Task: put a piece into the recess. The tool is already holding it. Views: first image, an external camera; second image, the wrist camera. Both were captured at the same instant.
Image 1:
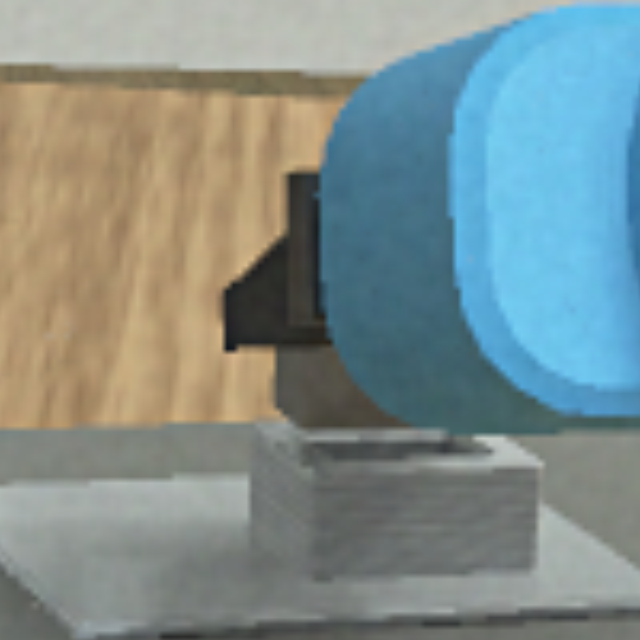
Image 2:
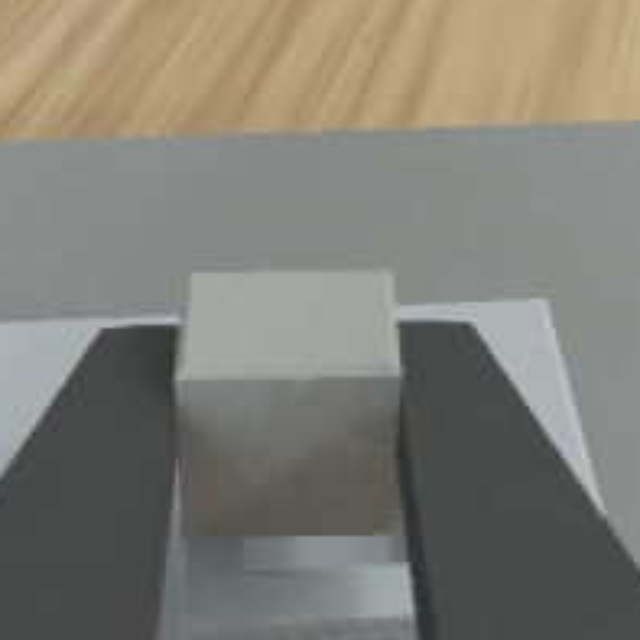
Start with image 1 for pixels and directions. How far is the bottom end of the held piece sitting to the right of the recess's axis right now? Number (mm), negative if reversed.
-5
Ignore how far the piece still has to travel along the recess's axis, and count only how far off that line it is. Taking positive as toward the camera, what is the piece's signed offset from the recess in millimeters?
+2 mm
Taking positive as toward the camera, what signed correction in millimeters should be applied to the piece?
-2 mm
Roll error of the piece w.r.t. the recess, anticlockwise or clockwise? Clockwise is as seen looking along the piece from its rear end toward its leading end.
Clockwise
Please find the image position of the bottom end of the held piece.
[359, 420]
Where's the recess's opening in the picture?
[397, 443]
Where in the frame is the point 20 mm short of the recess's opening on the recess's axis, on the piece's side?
[407, 273]
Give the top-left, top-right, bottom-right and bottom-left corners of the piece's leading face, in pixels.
[278, 411], [411, 408], [439, 430], [305, 432]
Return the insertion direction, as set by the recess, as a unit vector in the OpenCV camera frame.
[-0.05, 0.98, 0.20]
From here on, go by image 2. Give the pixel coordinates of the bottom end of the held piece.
[286, 484]
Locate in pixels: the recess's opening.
[343, 498]
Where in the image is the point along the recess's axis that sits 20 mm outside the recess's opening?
[348, 337]
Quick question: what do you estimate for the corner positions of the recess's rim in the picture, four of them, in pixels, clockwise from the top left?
[241, 447], [435, 437], [453, 552], [241, 565]
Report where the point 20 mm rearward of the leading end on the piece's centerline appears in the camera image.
[288, 318]
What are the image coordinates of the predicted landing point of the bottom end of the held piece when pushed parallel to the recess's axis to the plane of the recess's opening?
[286, 506]
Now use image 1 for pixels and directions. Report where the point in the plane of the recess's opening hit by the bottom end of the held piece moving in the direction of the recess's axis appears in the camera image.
[357, 446]
